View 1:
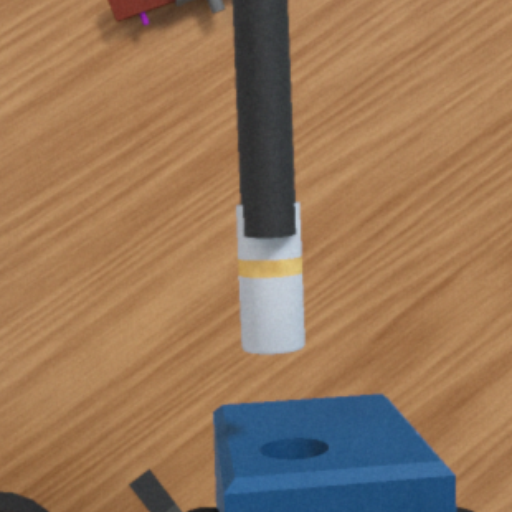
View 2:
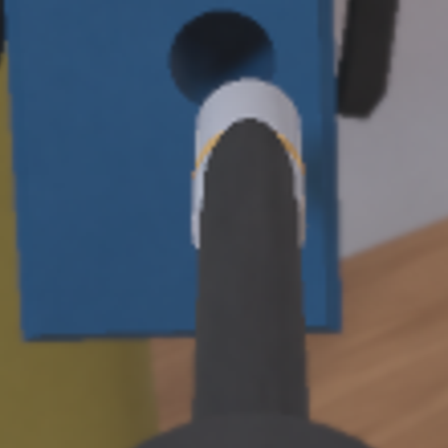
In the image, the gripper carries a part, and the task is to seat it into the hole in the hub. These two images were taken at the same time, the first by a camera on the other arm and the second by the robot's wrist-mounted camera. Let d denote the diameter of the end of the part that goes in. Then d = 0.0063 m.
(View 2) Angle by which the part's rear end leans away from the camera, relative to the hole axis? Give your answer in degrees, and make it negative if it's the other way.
0
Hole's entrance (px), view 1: [294, 448]
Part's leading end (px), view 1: [273, 347]
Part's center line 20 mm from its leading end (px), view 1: [265, 146]
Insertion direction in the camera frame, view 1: [0.03, 1.00, 0.03]
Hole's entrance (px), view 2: [222, 60]
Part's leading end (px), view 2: [248, 126]
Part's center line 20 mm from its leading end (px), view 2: [249, 274]
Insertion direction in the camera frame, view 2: [-0.01, -0.18, 0.98]
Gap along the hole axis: 10.1 mm
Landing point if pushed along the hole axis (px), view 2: [249, 67]
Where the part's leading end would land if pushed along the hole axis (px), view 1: [276, 448]
